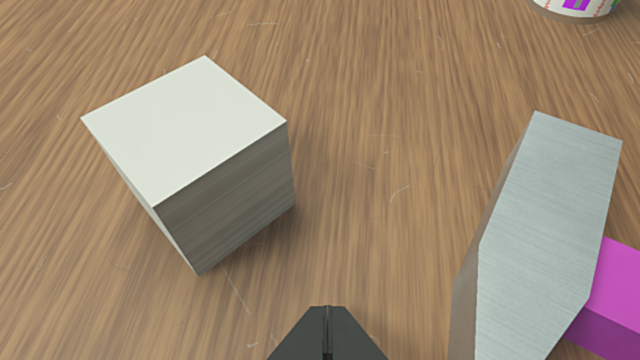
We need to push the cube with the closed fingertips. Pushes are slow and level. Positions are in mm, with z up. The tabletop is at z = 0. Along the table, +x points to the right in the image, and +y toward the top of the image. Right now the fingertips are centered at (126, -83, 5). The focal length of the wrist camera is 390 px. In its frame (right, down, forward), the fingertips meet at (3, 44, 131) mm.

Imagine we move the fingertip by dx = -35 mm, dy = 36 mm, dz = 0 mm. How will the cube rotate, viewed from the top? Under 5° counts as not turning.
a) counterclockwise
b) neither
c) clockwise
b

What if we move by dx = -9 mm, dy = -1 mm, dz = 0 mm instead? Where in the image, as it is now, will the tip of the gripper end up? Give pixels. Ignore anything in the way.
(301, 316)

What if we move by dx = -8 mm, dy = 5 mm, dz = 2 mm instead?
(302, 294)
